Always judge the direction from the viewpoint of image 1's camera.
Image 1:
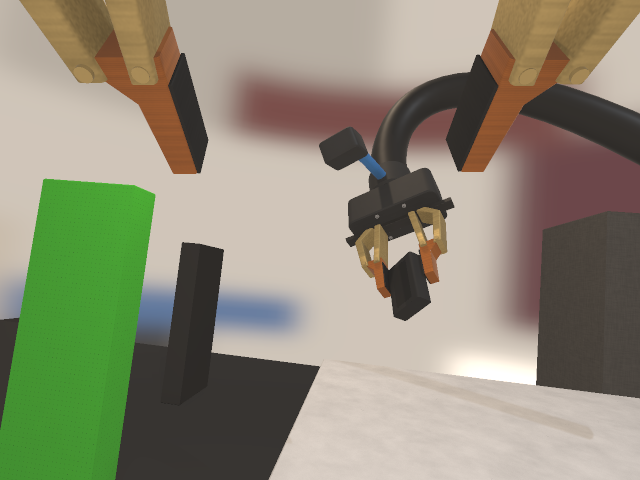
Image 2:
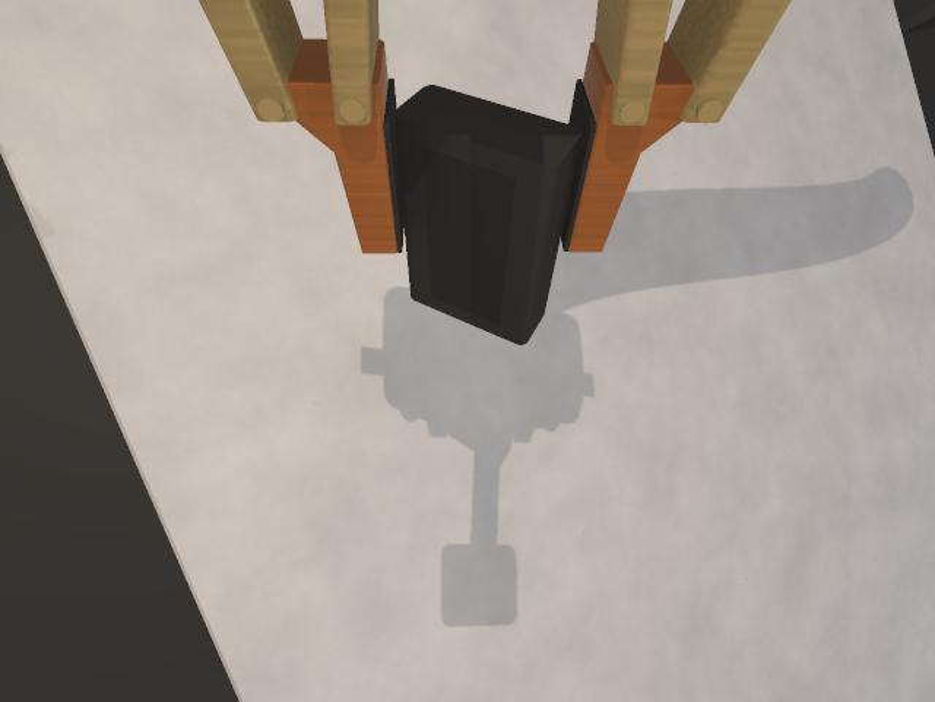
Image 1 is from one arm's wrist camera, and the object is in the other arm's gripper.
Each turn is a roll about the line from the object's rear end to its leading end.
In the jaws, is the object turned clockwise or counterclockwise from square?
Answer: Counterclockwise
